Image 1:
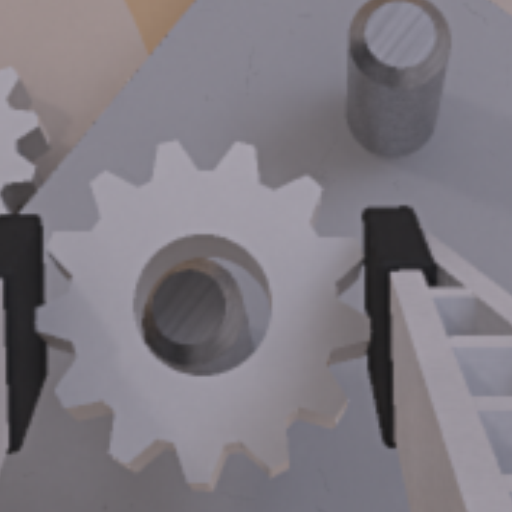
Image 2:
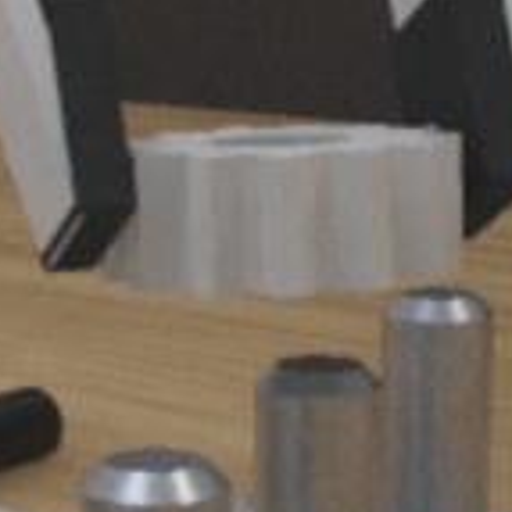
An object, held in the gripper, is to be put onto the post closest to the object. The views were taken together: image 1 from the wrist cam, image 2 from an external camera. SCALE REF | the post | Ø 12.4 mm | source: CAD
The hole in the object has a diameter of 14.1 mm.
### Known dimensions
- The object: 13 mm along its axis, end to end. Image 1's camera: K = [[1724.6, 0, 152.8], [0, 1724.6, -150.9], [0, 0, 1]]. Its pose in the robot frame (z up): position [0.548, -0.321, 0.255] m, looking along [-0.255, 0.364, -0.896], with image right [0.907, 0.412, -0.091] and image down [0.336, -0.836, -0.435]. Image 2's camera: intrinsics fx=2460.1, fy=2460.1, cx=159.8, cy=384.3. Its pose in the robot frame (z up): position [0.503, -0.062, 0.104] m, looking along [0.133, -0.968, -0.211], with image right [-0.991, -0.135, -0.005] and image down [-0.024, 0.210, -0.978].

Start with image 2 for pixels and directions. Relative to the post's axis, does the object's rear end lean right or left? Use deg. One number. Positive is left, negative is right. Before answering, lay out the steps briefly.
Lower end at (282, 271)
10 mm back along its center line: (279, 166)
If it were straight, that would be at (282, 167)
The difference has a component of 3.8 px left
At about 10.57 px/mm, that's 3.8 / 10.57 = 0.4 mm
Its rear end leans asin(0.4 / 10) = 2° that way, so its lower end points right
=> 2
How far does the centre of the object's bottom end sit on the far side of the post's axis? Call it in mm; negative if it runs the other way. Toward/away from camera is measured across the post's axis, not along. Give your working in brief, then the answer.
Lower end at (282, 271), post at (318, 363)
Gap along the axis ≈ 8.5 mm
Pushed straight on, it lands at (281, 358)
Its miss has a component of 4.9 px away from the camera
Scale that way ≈ 2.1 px/mm
Offset = 4.9 / 2.1 = 2.3 mm
=> 2.3
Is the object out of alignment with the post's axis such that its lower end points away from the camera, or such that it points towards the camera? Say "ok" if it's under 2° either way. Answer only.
ok
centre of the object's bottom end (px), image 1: (207, 322)
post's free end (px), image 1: (189, 306)
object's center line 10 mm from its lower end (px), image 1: (203, 307)
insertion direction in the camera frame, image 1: [0.09, 0.43, 0.90]
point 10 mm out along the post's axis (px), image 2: (319, 259)
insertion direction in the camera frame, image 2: [0.01, 0.98, 0.21]
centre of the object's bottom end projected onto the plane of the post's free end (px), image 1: (211, 336)
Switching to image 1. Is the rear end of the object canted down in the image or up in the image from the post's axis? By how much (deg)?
down, 2°
